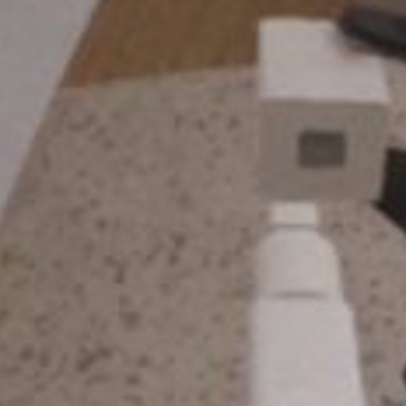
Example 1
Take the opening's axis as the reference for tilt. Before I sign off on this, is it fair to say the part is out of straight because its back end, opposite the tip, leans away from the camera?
No
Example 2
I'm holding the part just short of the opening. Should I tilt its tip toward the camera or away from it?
Toward the camera.
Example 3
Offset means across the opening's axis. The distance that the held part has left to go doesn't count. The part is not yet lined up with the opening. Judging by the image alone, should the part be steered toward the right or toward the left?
Toward the right
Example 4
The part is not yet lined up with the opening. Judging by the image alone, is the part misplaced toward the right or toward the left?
Toward the left
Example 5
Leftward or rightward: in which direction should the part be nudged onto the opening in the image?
Rightward
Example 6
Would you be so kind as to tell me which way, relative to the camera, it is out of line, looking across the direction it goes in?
Away from the camera
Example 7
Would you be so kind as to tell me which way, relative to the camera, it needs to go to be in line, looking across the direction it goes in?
Toward the camera
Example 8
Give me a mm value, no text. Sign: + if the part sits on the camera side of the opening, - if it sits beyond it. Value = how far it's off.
-5
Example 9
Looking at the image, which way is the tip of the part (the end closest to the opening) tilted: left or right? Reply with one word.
left
